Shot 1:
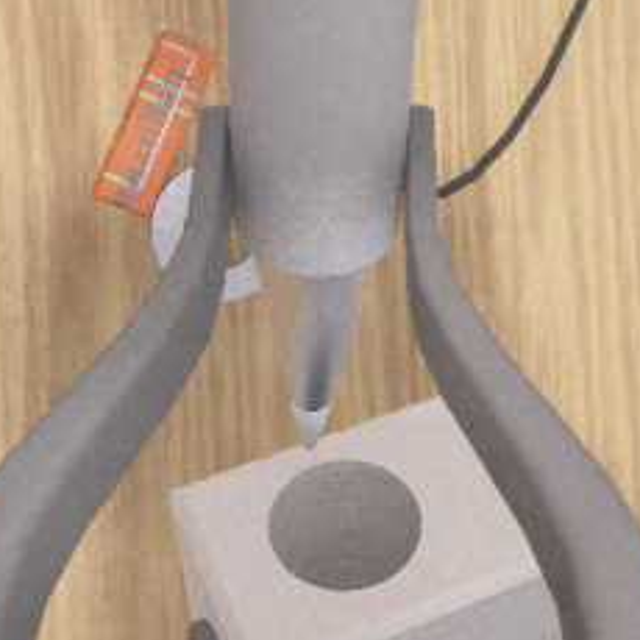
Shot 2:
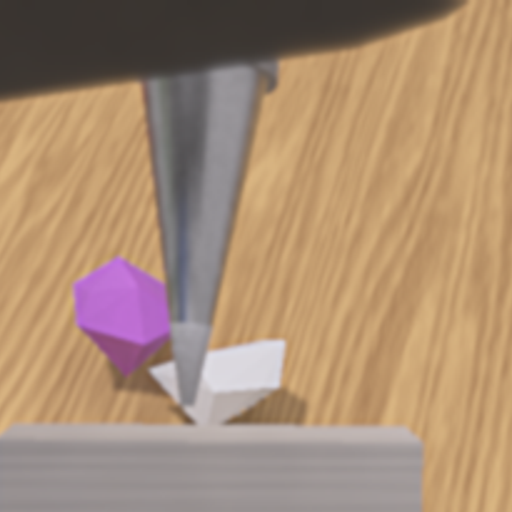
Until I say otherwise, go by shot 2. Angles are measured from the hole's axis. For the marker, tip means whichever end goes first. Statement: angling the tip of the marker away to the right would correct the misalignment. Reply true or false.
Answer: true

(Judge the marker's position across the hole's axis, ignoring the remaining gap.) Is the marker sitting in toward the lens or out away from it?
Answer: out

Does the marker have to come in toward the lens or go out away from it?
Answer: in
